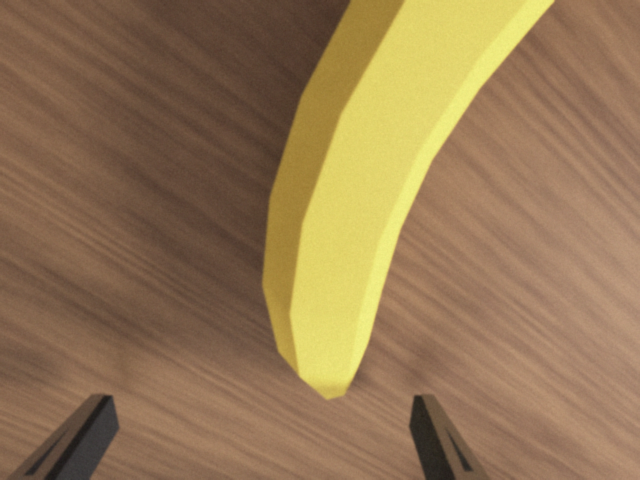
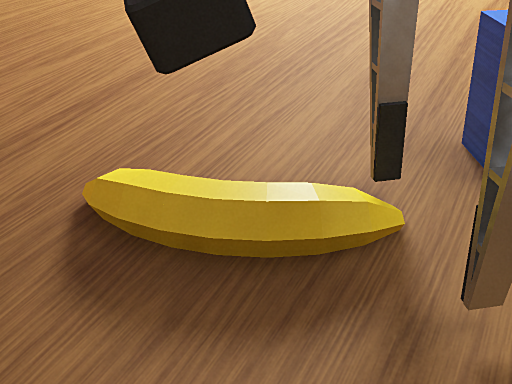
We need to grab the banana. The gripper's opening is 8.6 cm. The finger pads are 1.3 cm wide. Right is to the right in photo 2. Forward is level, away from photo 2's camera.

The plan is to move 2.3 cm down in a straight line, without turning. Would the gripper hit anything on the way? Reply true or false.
true
